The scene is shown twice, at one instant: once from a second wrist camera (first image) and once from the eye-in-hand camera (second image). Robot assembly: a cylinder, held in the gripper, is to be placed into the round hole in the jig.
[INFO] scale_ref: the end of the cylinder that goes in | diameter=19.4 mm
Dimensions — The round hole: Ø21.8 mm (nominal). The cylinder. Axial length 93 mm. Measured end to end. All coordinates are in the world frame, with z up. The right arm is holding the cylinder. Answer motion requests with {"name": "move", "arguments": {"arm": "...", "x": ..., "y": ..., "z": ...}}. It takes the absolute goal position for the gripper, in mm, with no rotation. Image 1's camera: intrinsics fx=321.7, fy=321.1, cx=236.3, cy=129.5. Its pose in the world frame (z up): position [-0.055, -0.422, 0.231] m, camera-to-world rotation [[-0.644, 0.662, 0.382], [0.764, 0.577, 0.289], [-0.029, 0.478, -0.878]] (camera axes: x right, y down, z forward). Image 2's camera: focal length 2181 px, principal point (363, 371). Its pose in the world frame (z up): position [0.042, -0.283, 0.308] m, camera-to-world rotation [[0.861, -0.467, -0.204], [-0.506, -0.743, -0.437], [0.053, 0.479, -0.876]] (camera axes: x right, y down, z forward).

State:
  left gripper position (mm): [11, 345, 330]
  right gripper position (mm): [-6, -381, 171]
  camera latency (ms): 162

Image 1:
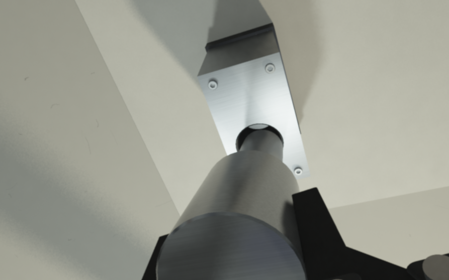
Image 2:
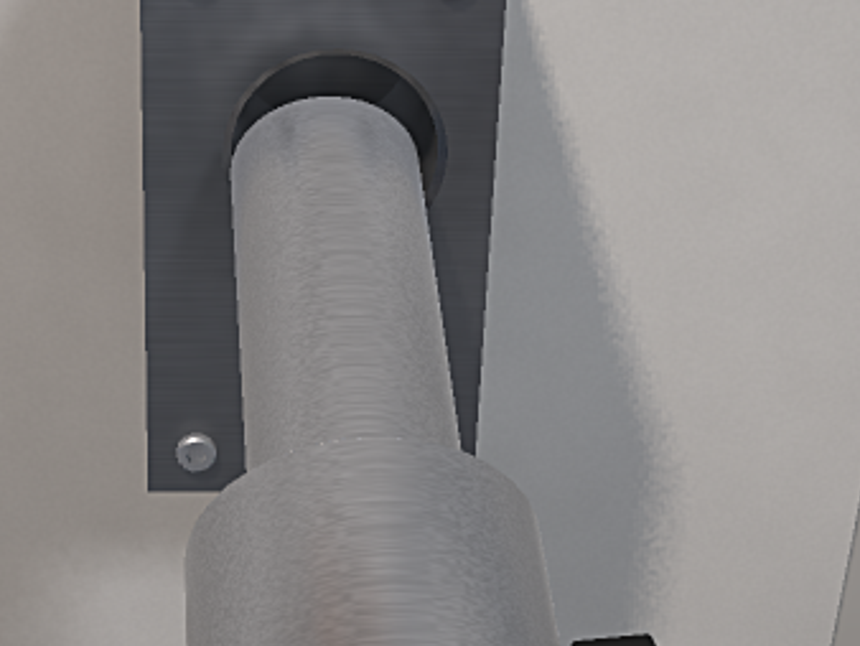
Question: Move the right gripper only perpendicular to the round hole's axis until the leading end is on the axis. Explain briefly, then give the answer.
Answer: Now at [-6, -381, 171]
Move by [1, -1, 0]
x: -6 + 1 = -5
y: -381 - 1 = -382
z: 171 + 0 = 171
Answer: {"name": "move", "arguments": {"arm": "right", "x": -5, "y": -382, "z": 171}}

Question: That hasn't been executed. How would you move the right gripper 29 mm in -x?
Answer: {"name": "move", "arguments": {"arm": "right", "x": -35, "y": -381, "z": 171}}
